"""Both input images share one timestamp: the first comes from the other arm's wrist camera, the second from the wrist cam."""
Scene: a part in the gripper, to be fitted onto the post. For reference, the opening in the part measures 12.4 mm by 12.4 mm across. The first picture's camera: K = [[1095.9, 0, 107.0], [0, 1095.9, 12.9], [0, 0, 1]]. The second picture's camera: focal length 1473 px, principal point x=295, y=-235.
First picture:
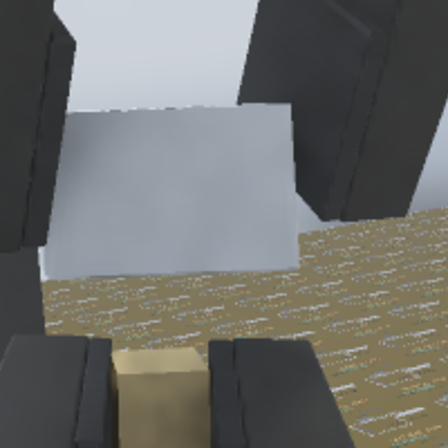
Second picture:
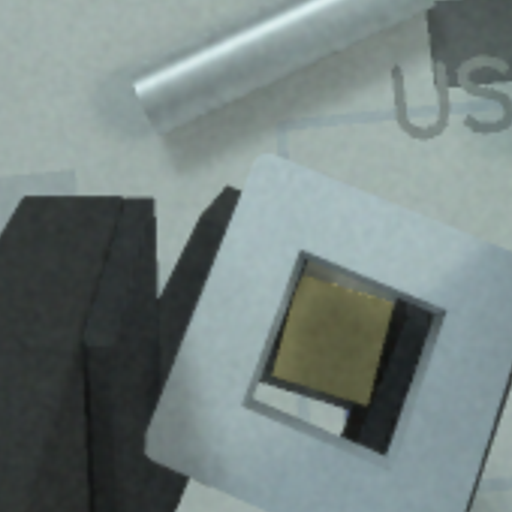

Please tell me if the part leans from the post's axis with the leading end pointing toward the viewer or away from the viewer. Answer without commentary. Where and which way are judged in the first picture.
Toward
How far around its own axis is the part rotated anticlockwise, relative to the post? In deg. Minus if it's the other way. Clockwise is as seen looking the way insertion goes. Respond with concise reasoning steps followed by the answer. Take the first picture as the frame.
Across its leading end, its midline runs from x=51, y=262 to x=282, y=253
Matched to the post, that would run from x=51, y=264 to x=280, y=252
So it's rolled about 6° clockwise
=> -6
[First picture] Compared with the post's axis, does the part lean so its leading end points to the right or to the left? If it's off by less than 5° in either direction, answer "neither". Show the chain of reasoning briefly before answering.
Leading end at x=167, y=258
10 mm back along its center line: x=162, y=163
If it were straight, that would be at x=164, y=163
The difference has a component of 1.9 px to the left
At about 9.39 px/mm, that's 1.9 / 9.39 = 0.2 mm
Its tail end leans asin(0.2 / 10) = 1° that way, so its leading end points to the right
=> neither
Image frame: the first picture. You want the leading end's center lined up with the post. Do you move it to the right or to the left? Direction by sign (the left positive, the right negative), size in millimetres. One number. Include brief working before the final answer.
Leading end at x=167, y=258, post at x=157, y=360
Gap along the axis ≈ 10.8 mm
Pushed straight on, it lands at x=169, y=361
Its miss has a component of 12.2 px to the right
Scale that way ≈ 9.47 px/mm
Offset = 12.2 / 9.47 = 1.3 mm
=> 1.3
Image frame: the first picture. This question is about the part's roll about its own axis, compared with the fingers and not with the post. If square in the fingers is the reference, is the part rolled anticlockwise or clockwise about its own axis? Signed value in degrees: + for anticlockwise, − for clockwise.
-22
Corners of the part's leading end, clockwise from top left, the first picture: x=58, y=247, x=267, y=239, x=301, y=270, x=43, y=281
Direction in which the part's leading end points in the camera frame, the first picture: [0.04, 1.00, -0.08]
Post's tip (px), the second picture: x=333, y=339
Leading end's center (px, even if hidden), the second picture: x=344, y=355
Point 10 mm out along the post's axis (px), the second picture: x=333, y=344
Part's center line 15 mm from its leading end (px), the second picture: x=345, y=357
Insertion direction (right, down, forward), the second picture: [0.02, 0.33, 0.94]
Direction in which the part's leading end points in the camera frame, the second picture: [0.03, 0.36, 0.93]
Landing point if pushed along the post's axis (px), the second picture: x=343, y=349
